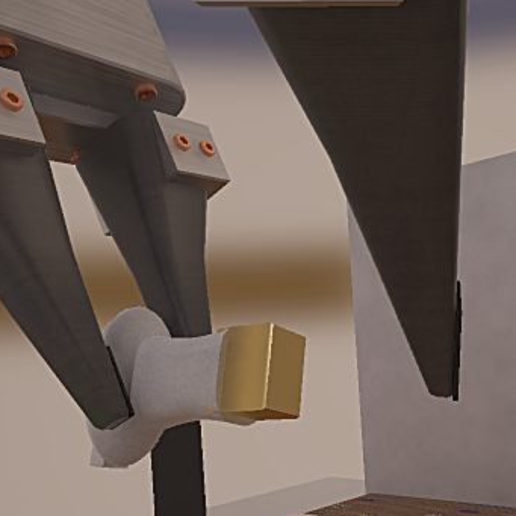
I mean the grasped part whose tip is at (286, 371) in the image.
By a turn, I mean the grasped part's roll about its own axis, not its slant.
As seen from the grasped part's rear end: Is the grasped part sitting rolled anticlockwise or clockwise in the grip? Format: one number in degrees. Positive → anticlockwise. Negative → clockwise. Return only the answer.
17
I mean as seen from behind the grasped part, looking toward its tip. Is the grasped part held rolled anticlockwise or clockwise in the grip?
anticlockwise
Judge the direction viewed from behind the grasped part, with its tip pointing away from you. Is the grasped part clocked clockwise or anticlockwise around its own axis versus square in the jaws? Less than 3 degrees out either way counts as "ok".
anticlockwise
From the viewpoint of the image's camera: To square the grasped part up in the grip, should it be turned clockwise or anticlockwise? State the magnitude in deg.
anticlockwise, 17 degrees
